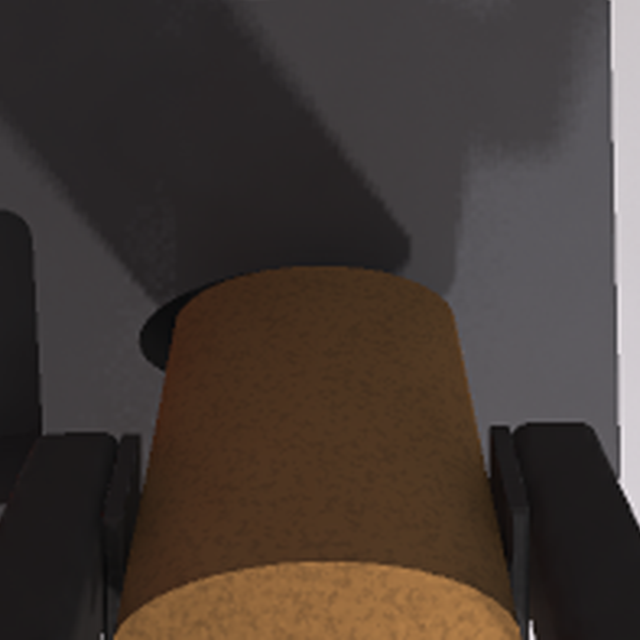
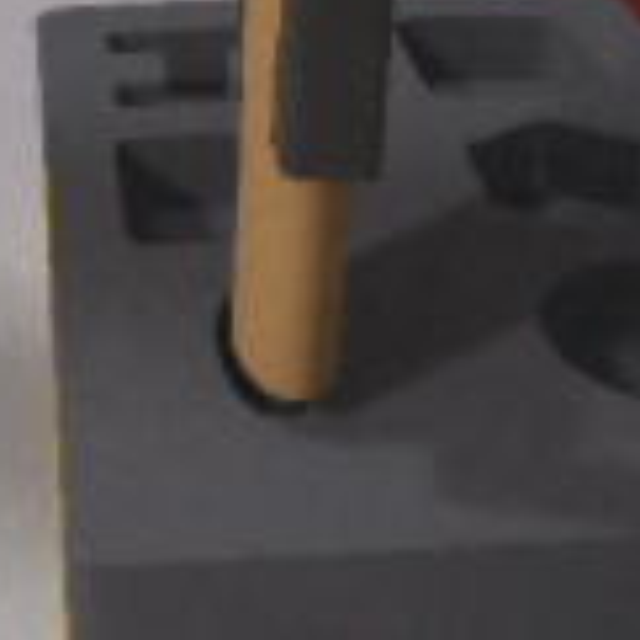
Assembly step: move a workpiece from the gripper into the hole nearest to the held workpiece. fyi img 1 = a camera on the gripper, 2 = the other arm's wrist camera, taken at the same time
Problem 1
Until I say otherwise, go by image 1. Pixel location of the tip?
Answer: (315, 325)
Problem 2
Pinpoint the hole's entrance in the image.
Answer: (278, 326)
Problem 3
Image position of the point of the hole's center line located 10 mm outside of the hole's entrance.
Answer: (286, 368)
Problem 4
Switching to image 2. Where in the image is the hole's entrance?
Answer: (267, 346)
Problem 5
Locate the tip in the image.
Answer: (284, 339)
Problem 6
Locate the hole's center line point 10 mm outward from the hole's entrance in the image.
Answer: (268, 288)
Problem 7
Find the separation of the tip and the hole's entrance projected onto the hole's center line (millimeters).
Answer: 4.0 mm
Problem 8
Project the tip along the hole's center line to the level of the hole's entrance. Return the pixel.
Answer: (283, 362)
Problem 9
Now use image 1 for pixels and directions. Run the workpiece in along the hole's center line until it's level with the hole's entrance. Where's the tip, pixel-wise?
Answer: (311, 309)
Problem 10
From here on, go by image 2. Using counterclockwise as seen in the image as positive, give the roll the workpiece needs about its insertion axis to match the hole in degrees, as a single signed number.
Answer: 2
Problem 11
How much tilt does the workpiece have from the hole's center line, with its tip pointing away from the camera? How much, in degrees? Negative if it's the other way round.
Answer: -7
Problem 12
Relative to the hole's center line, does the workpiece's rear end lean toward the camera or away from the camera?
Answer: Away
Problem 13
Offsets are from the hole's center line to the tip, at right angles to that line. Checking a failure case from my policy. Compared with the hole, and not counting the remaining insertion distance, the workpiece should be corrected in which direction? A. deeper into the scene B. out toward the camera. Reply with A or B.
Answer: A
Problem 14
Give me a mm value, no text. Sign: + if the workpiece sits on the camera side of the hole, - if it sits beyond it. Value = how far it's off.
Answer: 4.0
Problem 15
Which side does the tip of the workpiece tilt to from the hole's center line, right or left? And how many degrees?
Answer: Left, 2 degrees
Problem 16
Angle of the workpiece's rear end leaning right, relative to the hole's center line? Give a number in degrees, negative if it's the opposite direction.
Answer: +2
